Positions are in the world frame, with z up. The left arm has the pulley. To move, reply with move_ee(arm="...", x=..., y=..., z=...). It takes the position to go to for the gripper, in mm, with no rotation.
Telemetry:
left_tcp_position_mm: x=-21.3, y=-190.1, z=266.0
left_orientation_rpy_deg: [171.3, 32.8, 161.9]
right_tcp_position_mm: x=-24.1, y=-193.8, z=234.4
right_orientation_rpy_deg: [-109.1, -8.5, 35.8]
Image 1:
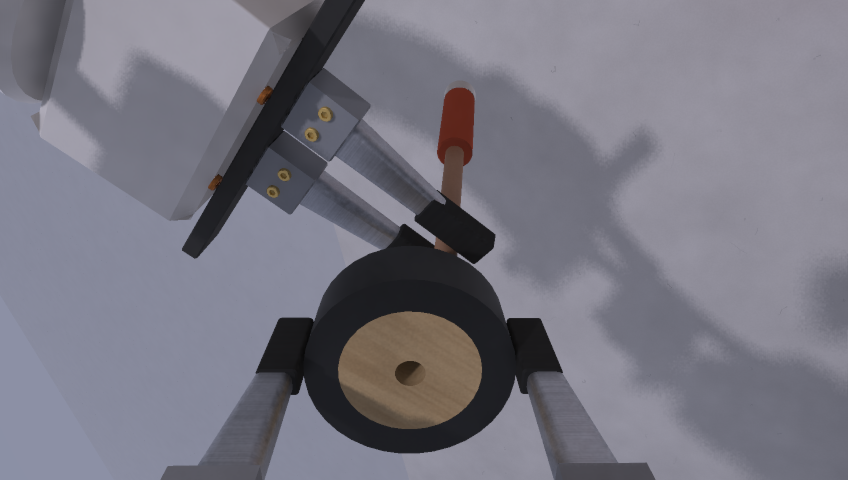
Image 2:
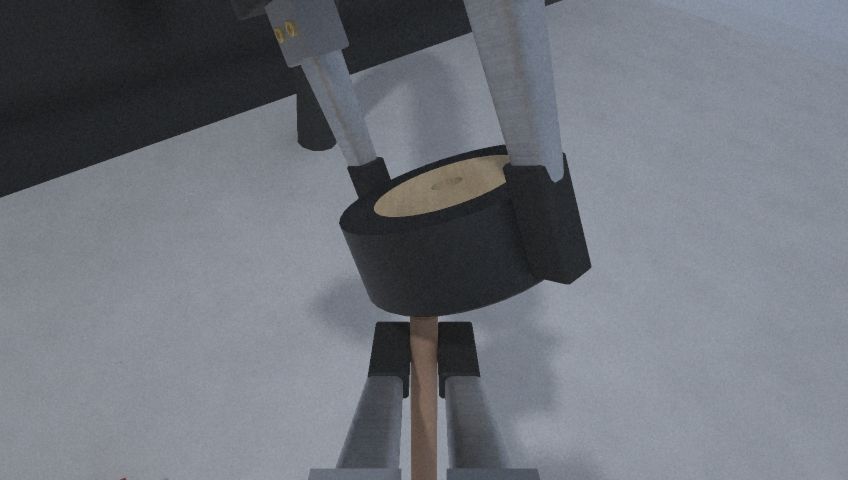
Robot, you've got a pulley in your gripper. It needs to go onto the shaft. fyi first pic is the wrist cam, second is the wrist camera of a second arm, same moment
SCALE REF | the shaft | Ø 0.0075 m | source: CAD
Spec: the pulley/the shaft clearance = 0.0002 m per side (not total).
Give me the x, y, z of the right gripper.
x=-24.1, y=-193.8, z=234.4

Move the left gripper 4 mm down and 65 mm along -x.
move_ee(arm="left", x=-86.3, y=-190.1, z=262.0)
